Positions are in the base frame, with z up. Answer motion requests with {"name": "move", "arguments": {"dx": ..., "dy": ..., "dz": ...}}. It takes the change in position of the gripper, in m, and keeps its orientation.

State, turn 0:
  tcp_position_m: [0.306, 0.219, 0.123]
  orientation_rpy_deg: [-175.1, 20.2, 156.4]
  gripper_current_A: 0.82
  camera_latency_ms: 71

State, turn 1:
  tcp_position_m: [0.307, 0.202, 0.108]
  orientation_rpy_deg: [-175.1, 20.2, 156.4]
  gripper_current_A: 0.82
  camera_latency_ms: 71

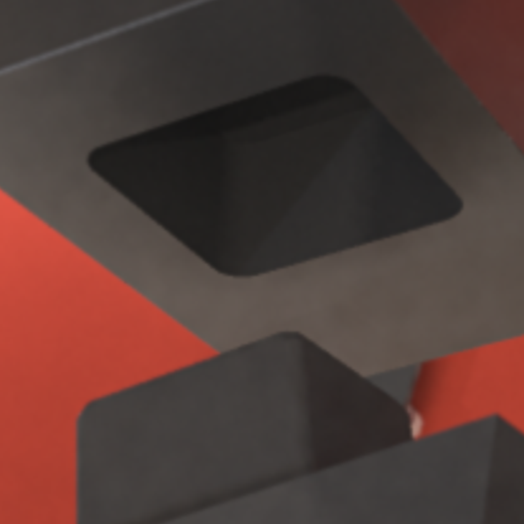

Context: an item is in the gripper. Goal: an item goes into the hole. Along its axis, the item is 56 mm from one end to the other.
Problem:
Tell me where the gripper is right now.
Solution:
[0.307, 0.202, 0.108]
